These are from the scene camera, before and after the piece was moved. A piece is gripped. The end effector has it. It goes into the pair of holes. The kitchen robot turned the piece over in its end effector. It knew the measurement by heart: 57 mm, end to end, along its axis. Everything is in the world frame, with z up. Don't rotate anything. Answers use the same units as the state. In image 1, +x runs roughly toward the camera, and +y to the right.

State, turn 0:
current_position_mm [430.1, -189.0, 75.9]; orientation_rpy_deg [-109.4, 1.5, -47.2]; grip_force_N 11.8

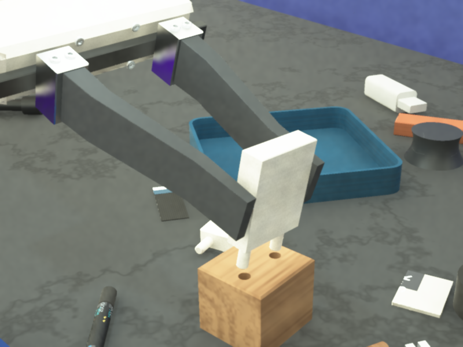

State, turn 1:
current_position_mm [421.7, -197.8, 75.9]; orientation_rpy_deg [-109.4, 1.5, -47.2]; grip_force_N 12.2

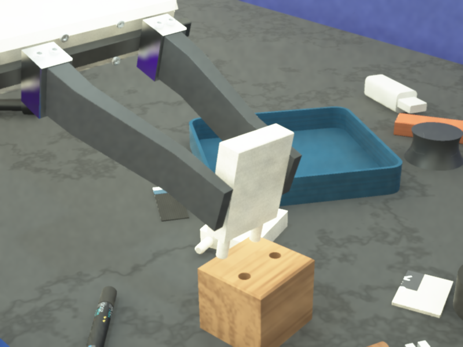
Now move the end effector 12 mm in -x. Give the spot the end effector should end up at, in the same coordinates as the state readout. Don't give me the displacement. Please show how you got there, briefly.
Now at [421.7, -197.8, 75.9]
Move by [-12.0, 0.0, 0.0]
x: 421.7 - 12.0 = 409.7
y: -197.8 + 0.0 = -197.8
z: 75.9 + 0.0 = 75.9
Final answer: [409.7, -197.8, 75.9]
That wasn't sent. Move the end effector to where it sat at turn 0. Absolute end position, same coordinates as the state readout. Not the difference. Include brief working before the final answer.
Now at [421.7, -197.8, 75.9]
Move by [8.4, 8.8, 0.0]
x: 421.7 + 8.4 = 430.1
y: -197.8 + 8.8 = -189.0
z: 75.9 + 0.0 = 75.9
Final answer: [430.1, -189.0, 75.9]
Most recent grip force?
12.2 N
